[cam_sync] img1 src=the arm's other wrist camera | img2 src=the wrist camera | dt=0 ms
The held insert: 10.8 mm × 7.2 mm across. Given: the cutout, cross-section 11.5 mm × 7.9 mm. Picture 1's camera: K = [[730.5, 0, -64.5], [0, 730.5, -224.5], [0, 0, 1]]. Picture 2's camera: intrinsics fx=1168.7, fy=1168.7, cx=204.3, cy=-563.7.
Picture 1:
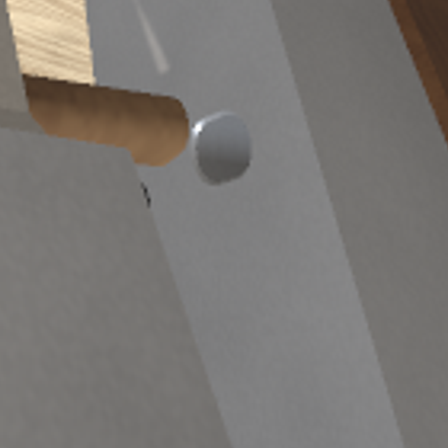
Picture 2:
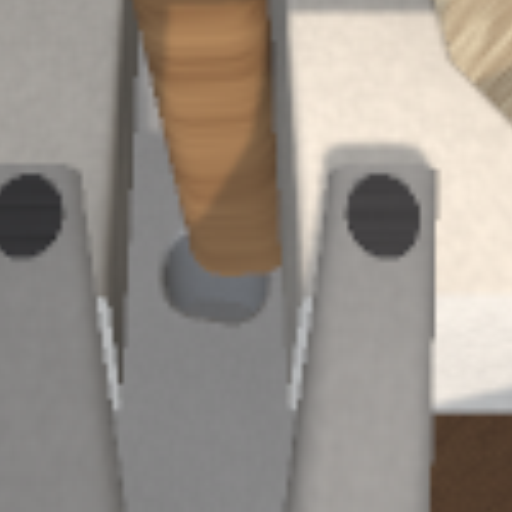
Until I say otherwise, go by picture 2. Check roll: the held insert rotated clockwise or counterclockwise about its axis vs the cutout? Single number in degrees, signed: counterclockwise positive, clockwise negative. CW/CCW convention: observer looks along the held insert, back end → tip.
+8

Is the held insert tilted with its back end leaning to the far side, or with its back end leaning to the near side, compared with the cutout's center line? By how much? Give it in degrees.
far side, 1 deg

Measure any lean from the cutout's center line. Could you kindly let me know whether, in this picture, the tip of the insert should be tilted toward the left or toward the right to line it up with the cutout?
The tip should be tilted toward the left.

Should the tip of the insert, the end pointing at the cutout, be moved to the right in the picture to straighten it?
No

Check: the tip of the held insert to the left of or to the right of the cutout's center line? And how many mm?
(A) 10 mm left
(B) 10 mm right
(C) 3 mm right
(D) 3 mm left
C

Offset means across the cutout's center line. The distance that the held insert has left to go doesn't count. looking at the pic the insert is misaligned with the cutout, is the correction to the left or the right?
to the left
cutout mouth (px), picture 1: (219, 147)
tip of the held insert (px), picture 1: (165, 131)
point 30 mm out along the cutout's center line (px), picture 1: (35, 117)
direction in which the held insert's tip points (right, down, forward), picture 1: [0.94, 0.24, 0.24]
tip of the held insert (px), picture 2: (241, 234)
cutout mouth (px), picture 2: (215, 273)
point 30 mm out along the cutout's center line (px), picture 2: (207, 148)
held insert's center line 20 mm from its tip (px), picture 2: (225, 144)
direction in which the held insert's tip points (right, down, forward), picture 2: [0.09, 0.81, 0.58]
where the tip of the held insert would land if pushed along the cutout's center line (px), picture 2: (242, 278)
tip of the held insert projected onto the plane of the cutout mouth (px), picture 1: (233, 143)

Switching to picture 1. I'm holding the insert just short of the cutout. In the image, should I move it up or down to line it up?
down
